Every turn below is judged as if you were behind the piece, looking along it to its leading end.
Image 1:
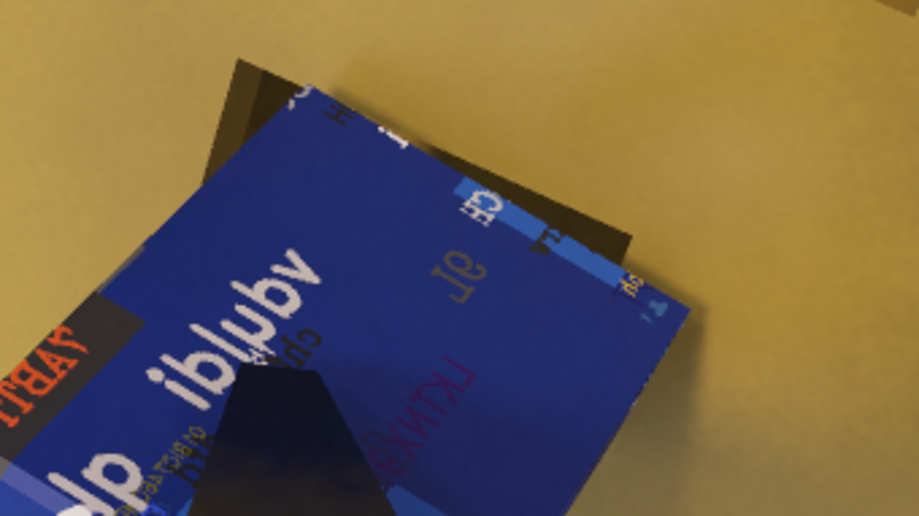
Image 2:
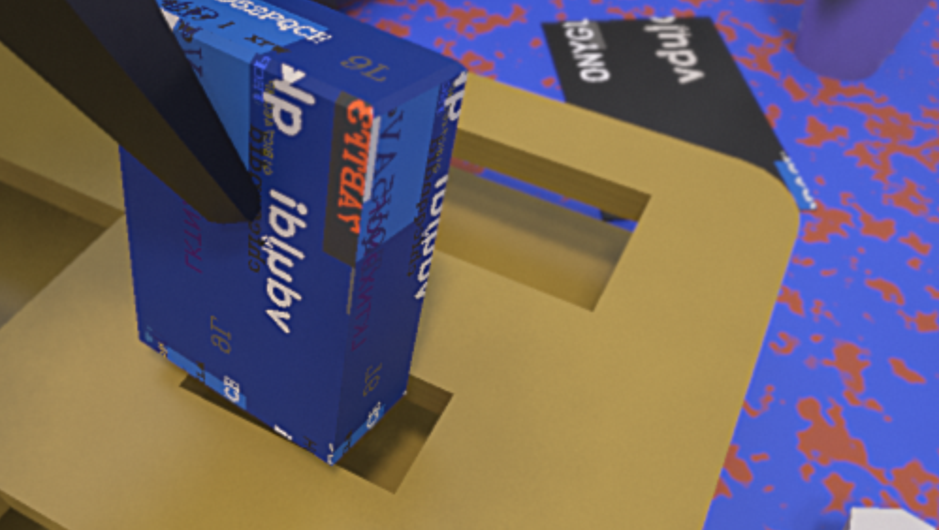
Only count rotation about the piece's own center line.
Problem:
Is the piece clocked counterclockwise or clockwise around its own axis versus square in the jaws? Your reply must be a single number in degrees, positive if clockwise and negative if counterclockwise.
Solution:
16
